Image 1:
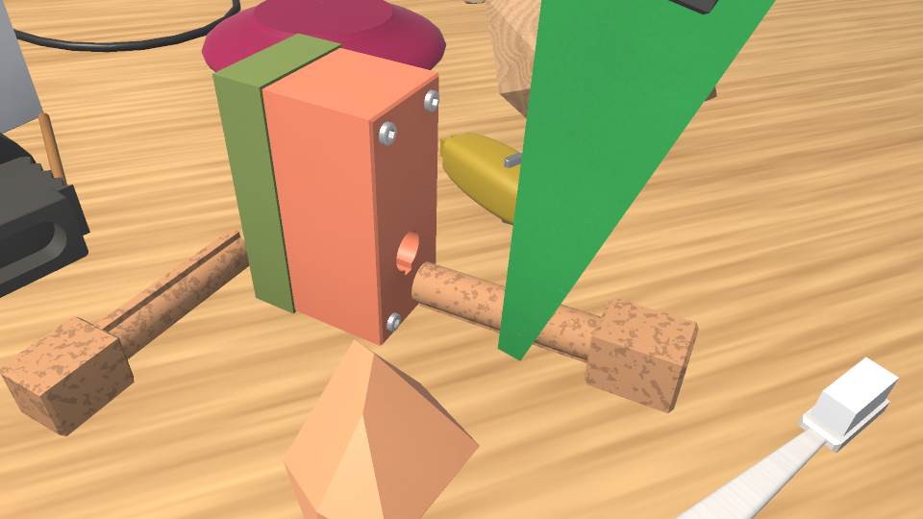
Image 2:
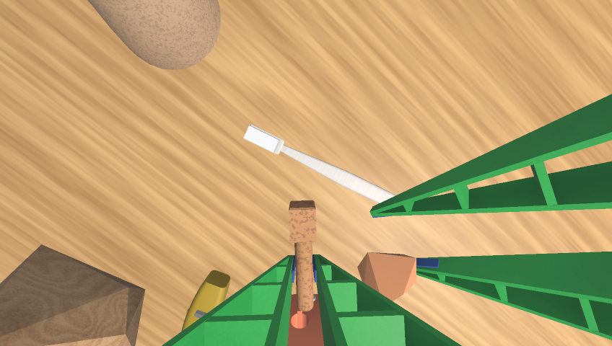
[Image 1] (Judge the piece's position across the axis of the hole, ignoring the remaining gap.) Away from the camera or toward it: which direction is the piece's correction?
Toward the camera.
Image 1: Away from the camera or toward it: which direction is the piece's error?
Away from the camera.
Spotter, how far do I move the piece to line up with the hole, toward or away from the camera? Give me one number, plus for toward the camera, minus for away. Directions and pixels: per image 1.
+1.3 mm
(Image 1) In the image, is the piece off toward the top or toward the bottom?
Bottom
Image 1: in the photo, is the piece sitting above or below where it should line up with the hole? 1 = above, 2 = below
2
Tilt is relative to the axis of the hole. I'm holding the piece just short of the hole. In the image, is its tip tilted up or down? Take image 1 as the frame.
Down
